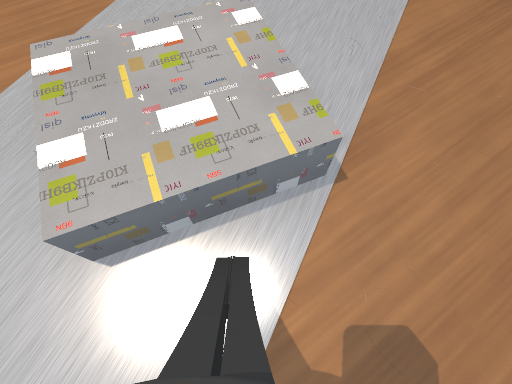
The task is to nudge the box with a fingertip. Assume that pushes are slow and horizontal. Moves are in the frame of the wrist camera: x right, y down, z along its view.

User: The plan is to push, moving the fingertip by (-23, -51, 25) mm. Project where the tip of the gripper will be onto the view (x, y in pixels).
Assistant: (197, 164)

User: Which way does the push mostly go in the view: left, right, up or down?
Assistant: up

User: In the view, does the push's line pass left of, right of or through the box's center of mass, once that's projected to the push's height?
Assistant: Through it

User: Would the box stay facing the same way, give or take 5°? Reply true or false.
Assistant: true

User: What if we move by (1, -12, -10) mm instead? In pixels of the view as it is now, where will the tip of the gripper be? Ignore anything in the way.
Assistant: (233, 243)
